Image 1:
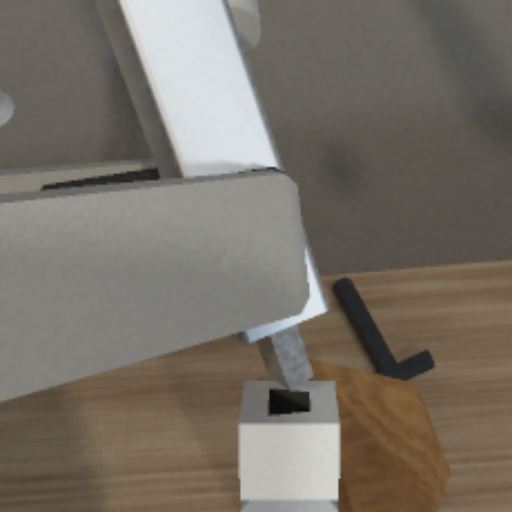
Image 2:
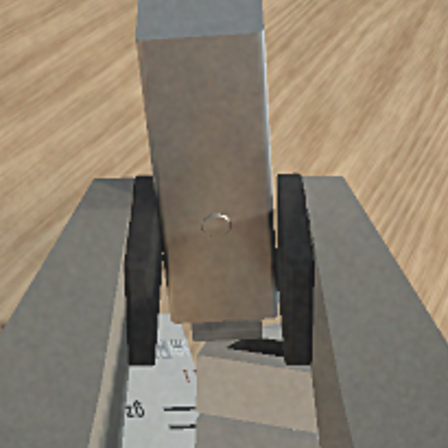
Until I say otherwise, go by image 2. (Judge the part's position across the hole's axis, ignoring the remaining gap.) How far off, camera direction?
1.2 mm too far from the camera.
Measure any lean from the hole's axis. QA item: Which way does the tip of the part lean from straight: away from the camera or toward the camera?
The tip leans 19° away from the camera.
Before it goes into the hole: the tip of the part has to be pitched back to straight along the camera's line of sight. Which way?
Toward the lens
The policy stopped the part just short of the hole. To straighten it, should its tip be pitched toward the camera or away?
Its tip should be pitched toward the camera.
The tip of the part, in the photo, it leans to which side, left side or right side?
right
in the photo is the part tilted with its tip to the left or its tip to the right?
right
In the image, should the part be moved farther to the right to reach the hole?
Yes
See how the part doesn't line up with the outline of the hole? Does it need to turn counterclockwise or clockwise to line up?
clockwise
